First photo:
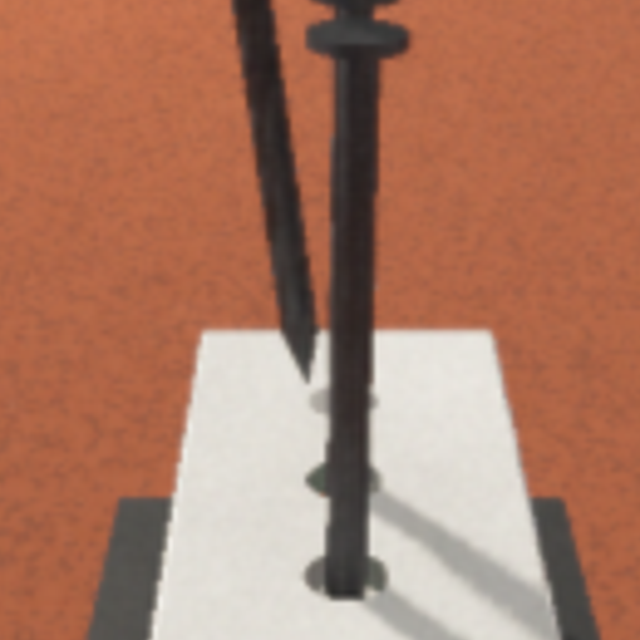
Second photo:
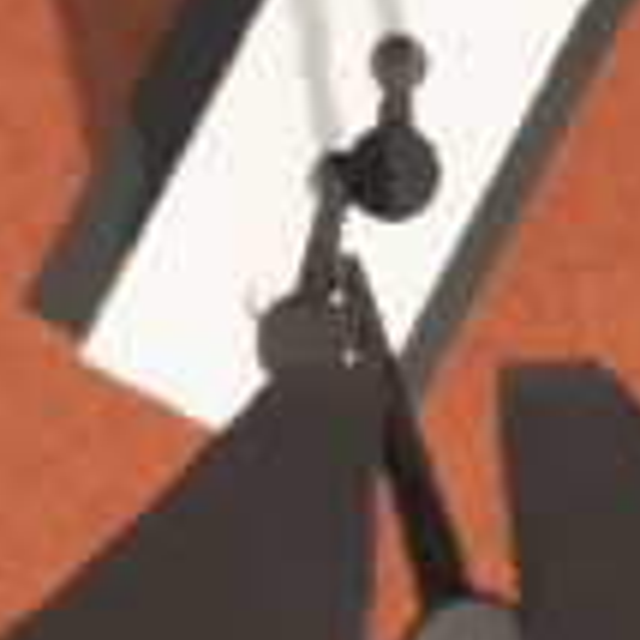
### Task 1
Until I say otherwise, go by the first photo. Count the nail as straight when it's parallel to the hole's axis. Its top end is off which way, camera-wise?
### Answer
Toward the camera.

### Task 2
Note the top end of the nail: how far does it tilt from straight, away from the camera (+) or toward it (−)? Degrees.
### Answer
-4°

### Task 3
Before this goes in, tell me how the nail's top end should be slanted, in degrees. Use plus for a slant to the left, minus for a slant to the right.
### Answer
-8°

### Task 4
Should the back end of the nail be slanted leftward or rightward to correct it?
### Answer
It should be slanted rightward.

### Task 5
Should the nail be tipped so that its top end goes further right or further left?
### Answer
right

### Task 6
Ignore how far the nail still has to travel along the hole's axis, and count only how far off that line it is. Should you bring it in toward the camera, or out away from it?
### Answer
Out away from it

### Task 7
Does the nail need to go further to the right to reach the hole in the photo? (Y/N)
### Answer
Y

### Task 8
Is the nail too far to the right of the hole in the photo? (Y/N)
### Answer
N
